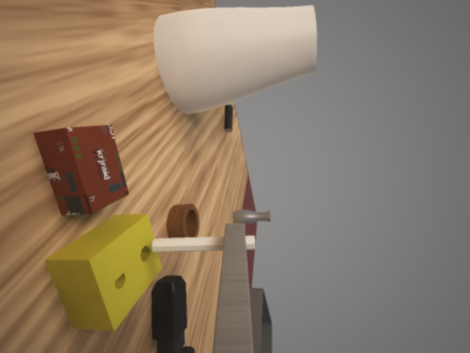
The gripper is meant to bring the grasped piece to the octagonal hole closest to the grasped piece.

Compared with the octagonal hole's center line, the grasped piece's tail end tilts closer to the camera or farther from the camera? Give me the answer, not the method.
Farther

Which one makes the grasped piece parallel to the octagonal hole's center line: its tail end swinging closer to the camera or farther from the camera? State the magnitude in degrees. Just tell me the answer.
Closer, 12 degrees

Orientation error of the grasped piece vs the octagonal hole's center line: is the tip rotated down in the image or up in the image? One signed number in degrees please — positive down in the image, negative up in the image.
1

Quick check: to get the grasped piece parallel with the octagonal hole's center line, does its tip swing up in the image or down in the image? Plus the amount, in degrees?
Up, 1 degree

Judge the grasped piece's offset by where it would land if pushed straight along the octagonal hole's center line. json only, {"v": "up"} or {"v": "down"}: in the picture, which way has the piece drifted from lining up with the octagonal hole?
{"v": "up"}
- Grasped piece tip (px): (154, 245)
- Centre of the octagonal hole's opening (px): (145, 253)
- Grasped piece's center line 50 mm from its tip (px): (246, 242)
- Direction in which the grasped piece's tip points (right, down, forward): [-1.00, 0.03, 0.02]
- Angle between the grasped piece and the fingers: 90 degrees
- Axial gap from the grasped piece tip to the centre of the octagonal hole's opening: 5 mm
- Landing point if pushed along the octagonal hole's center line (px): (145, 245)
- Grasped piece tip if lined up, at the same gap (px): (154, 253)
